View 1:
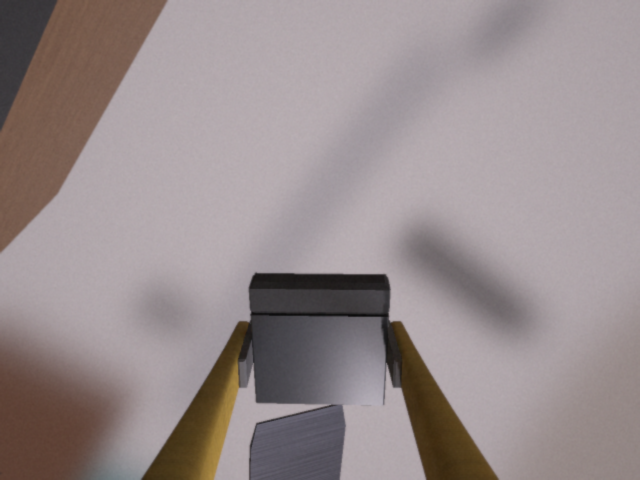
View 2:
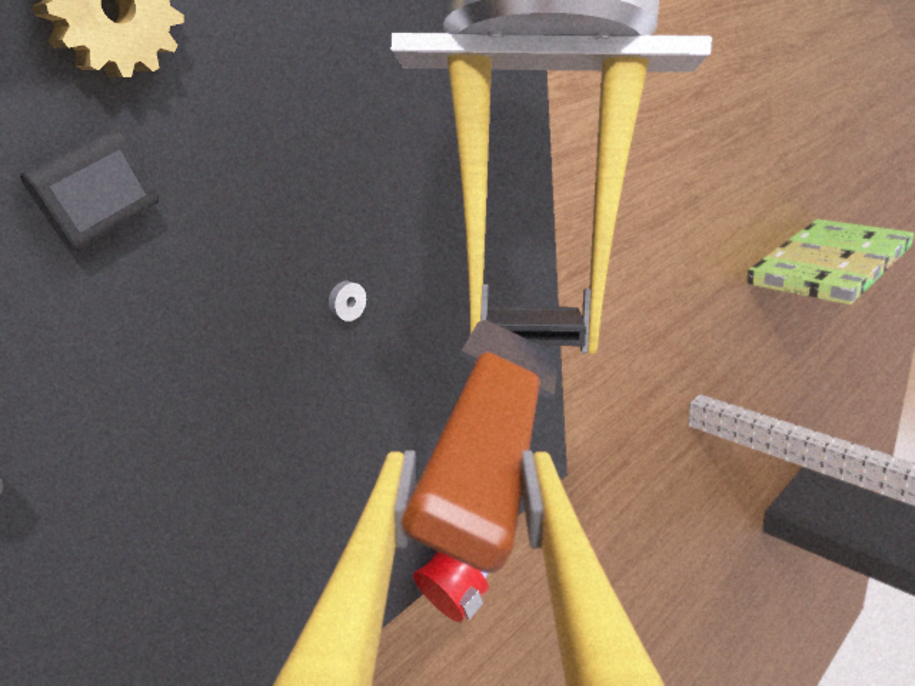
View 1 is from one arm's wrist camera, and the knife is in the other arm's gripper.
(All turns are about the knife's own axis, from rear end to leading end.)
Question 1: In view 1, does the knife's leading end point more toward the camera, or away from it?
toward
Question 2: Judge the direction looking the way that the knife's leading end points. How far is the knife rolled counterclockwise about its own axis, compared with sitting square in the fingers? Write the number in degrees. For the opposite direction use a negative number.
-24
